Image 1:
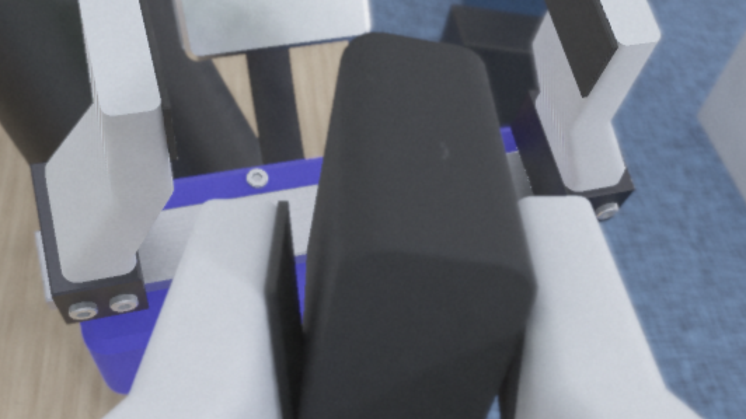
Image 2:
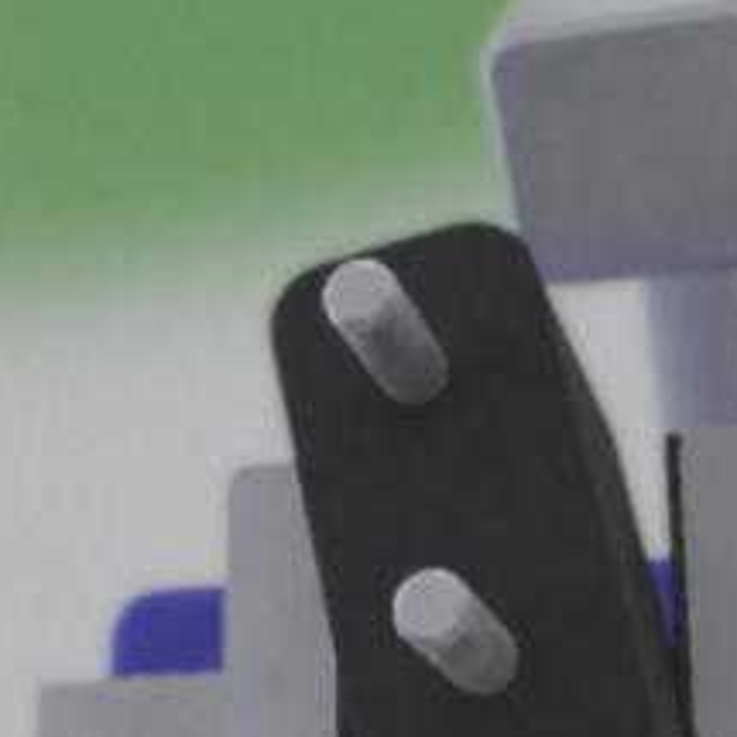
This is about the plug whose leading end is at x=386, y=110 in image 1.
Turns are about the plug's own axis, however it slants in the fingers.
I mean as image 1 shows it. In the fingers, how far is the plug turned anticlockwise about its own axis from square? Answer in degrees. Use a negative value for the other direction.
-12

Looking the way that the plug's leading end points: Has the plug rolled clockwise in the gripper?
yes

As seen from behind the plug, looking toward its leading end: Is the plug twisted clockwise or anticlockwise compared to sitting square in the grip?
clockwise
